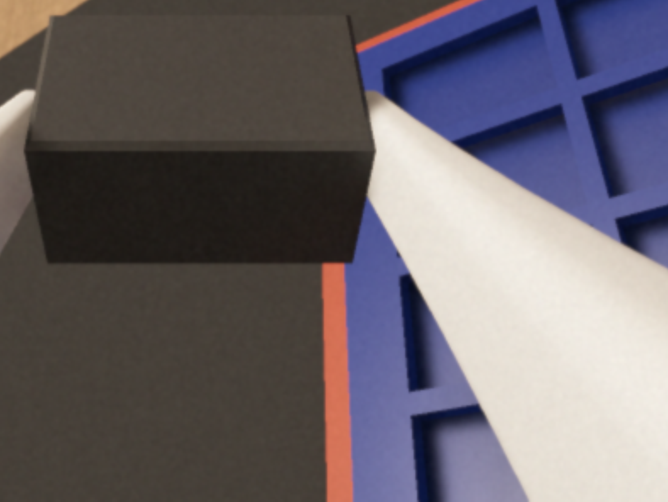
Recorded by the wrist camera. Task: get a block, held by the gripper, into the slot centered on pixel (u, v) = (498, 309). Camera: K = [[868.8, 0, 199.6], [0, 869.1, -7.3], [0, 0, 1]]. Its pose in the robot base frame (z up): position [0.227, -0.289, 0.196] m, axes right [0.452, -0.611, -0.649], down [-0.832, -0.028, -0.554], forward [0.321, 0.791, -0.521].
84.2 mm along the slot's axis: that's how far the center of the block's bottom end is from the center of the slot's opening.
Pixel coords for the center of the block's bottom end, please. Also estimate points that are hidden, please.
[200, 195]
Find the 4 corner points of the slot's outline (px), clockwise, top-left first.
[398, 276], [592, 224], [624, 352], [408, 392]
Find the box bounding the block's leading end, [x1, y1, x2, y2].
[54, 136, 345, 261]
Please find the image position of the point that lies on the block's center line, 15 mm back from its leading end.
[200, 135]
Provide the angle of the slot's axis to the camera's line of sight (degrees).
32 degrees
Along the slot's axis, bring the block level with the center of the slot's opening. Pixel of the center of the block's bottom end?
[457, 366]
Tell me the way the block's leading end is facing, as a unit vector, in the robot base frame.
[-0.42, 0.50, -0.76]
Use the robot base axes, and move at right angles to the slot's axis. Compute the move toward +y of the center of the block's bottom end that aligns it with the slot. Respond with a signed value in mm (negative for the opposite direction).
-4.4
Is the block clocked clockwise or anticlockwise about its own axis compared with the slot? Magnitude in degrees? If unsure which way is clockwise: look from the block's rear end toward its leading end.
anticlockwise, 7 degrees
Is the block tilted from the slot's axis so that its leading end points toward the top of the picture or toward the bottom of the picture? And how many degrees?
down, 31 degrees
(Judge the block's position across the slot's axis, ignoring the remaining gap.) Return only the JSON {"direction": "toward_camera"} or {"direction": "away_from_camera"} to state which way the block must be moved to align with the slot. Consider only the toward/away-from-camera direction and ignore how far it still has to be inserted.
{"direction": "toward_camera"}
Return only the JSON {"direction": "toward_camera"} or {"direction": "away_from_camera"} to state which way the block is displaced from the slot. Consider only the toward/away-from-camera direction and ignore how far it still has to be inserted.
{"direction": "away_from_camera"}
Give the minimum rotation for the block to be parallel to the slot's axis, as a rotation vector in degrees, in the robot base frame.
[-31, -26, 0]
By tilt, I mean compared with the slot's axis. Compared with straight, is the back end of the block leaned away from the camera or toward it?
Toward the camera
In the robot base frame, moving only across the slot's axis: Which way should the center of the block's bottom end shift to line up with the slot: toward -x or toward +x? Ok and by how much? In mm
+x, 14.2 mm
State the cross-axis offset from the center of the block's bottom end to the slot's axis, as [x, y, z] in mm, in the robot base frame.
[14.2, -4.4, 0.0]
